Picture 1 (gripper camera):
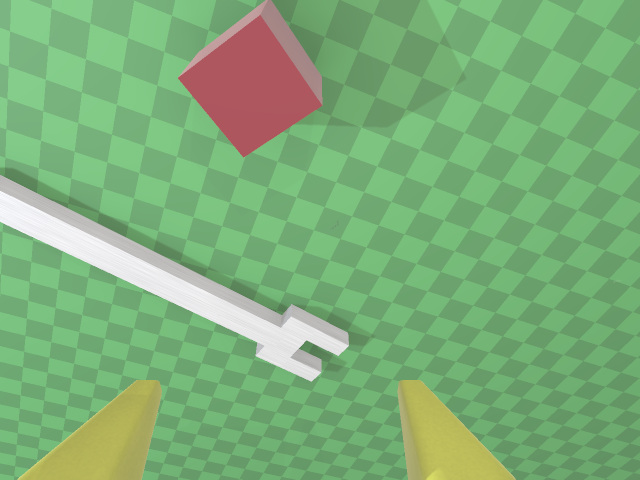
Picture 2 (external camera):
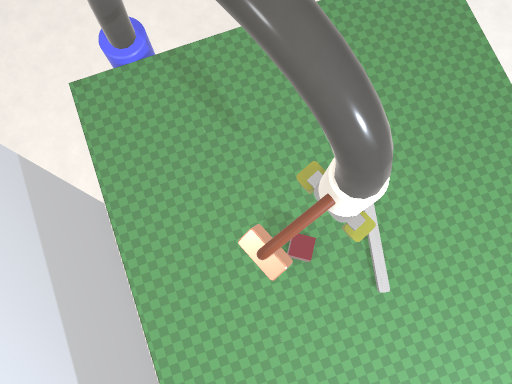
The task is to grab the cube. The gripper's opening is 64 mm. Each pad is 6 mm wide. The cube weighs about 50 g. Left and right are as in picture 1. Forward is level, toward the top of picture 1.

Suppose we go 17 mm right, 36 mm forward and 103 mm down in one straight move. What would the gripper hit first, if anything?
The cube
